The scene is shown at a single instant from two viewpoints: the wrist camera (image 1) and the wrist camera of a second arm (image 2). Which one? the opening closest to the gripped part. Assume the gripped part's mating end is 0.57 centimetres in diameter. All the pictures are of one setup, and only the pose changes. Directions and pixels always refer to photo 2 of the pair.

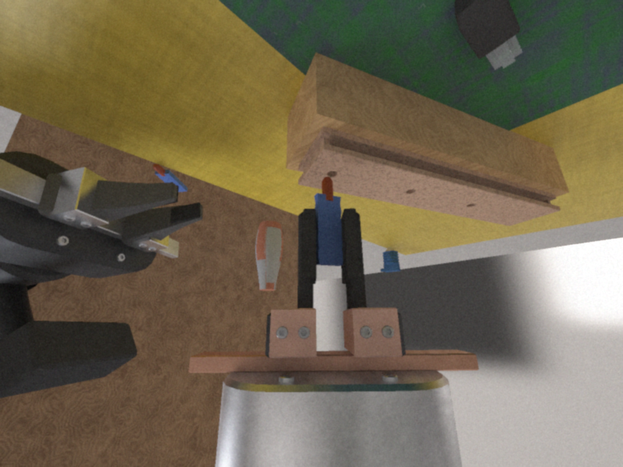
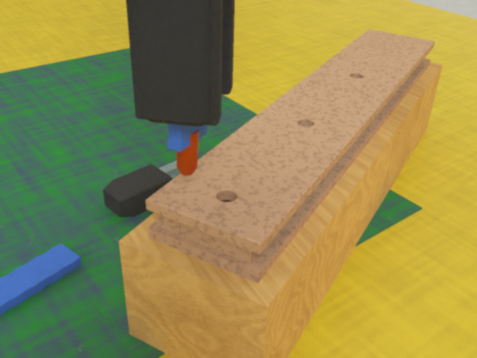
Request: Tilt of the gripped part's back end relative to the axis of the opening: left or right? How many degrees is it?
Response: 3° right
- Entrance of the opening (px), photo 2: (226, 195)
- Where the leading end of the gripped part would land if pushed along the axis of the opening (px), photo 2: (187, 199)
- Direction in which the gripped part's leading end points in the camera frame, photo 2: [-0.08, 0.84, 0.54]

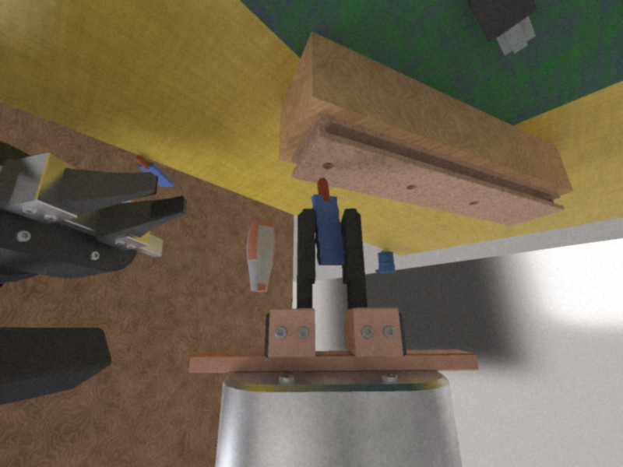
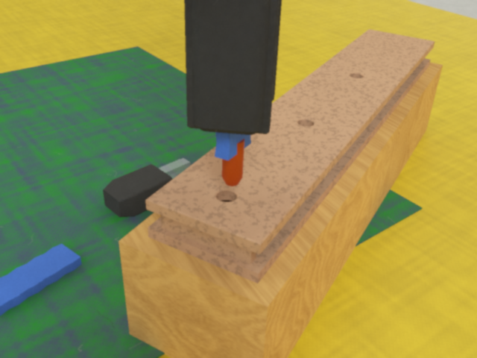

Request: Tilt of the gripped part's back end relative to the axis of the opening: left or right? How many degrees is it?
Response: 1° right
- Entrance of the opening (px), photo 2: (226, 195)
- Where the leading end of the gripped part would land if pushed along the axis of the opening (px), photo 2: (231, 202)
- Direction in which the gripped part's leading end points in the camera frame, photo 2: [-0.04, 0.88, 0.47]

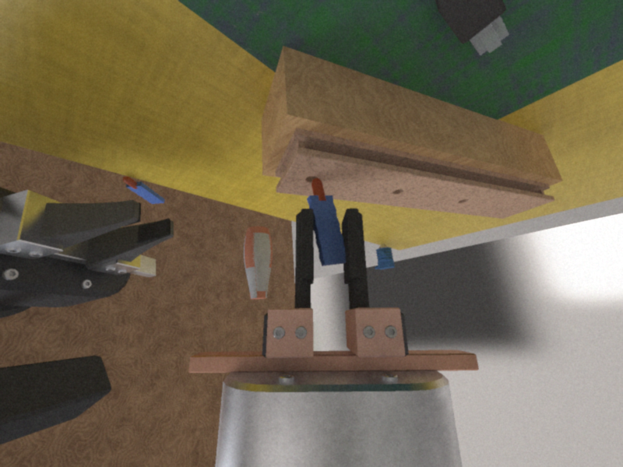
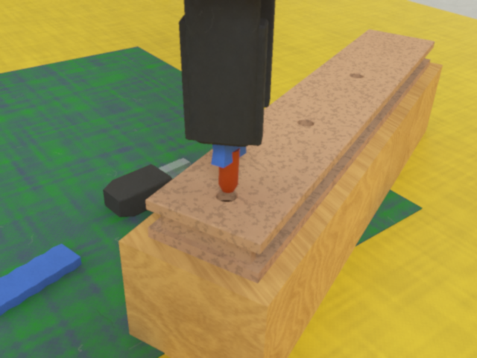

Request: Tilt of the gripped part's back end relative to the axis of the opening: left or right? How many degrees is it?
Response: 1° right
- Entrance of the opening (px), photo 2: (226, 195)
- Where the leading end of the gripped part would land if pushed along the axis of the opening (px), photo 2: (227, 191)
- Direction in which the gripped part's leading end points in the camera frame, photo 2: [-0.05, 0.90, 0.44]
